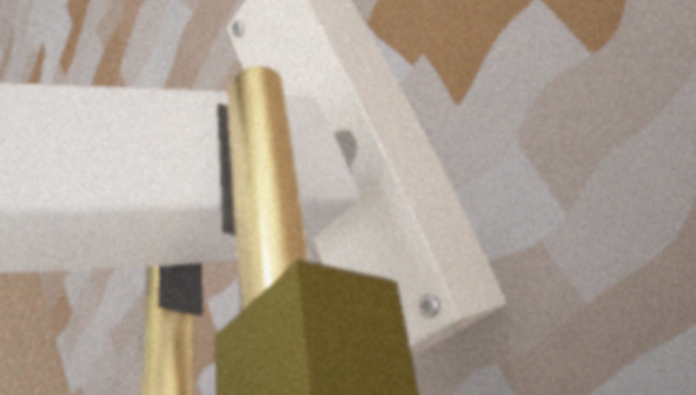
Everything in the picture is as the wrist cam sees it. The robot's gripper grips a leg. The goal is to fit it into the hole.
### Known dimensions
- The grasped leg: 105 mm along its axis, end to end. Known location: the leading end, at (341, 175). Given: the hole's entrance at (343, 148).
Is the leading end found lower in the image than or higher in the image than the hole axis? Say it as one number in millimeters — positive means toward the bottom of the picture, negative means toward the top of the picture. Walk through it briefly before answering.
Leading end at (341, 175), hole at (343, 148)
Gap along the axis ≈ 4.5 mm
Pushed straight in, it lands at (354, 175)
Its miss has a component of 27.6 px toward the bottom of the picture
Scale that way ≈ 4.28 px/mm
Offset = 27.6 / 4.28 = 6.4 mm
Answer: 6.4

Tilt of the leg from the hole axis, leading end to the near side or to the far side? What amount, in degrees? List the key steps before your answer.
If it were straight, the leg would be seen about 46° from end-on
It's seen about 46° from end-on
Its tail end leans 46 - 46 = 0°
Answer: 0°

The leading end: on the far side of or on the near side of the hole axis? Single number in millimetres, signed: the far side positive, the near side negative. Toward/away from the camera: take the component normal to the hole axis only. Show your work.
Leading end at (341, 175), hole at (343, 148)
Gap along the axis ≈ 4.5 mm
Pushed straight in, it lands at (354, 175)
Its miss has a component of 11.8 px to the near side
Scale that way ≈ 2.96 px/mm
Offset = 11.8 / 2.96 = 4.0 mm
Answer: -4.0

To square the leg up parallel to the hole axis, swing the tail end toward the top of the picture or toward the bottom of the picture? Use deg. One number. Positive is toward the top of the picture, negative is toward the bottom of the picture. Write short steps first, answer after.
Leading end at (341, 175)
50 mm back along its center line: (142, 180)
If it were straight, that would be at (142, 180)
The difference has a component of 0.1 px toward the bottom of the picture
At about 5.42 px/mm, that's 0.1 / 5.42 = 0.0 mm
Its tail end leans asin(0.0 / 50) = 0° that way
Answer: 0
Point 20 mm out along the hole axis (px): (277, 147)
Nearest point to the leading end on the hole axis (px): (329, 147)
